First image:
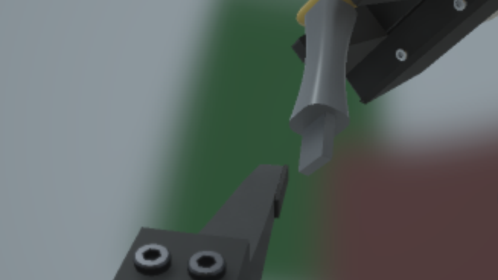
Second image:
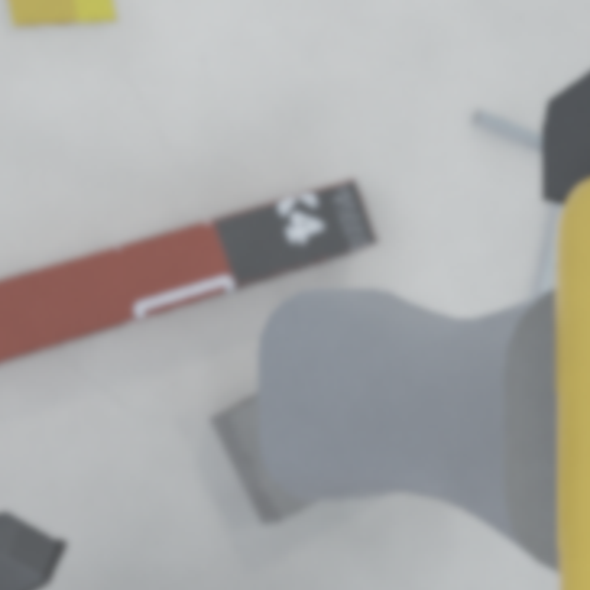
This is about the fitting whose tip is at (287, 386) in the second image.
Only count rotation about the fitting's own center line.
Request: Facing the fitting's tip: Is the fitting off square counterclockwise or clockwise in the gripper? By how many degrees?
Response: clockwise, 2 degrees
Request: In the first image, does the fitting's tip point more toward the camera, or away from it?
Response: toward
